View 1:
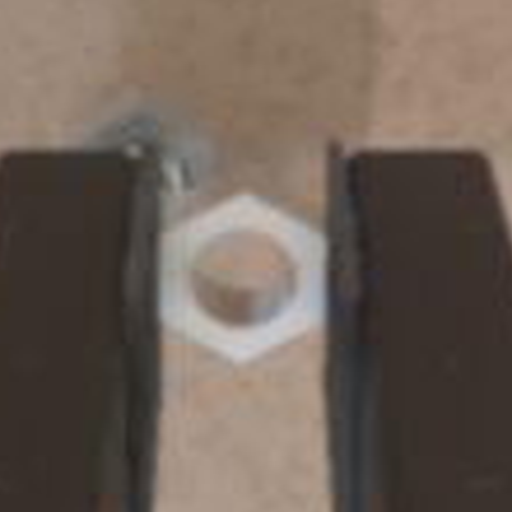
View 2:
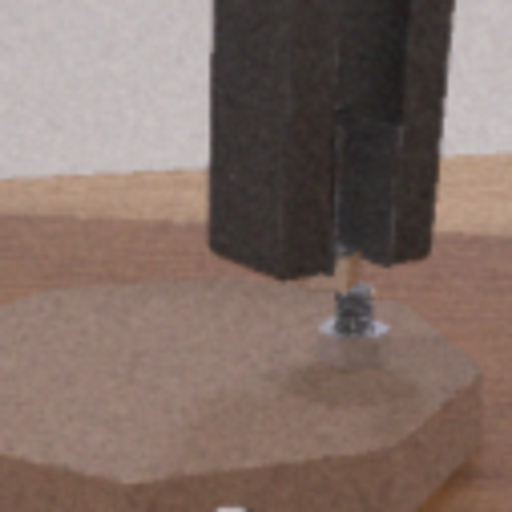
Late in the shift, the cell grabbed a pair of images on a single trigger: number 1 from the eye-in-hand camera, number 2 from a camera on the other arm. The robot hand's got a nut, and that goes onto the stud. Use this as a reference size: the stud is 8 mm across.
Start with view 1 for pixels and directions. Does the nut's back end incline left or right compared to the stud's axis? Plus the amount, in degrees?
left, 3°
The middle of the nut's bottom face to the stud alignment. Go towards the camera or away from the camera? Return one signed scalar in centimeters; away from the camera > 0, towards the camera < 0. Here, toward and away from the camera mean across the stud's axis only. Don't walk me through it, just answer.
-0.1
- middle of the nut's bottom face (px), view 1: (242, 241)
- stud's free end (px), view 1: (140, 230)
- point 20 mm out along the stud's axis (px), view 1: (142, 354)
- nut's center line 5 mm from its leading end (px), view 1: (242, 268)
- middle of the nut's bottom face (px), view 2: (321, 283)
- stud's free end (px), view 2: (354, 287)
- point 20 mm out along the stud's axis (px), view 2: (354, 184)
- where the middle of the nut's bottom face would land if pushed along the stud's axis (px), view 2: (321, 294)
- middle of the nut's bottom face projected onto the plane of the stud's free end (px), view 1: (241, 229)
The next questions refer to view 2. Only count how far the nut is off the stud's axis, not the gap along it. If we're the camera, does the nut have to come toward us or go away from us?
away from us
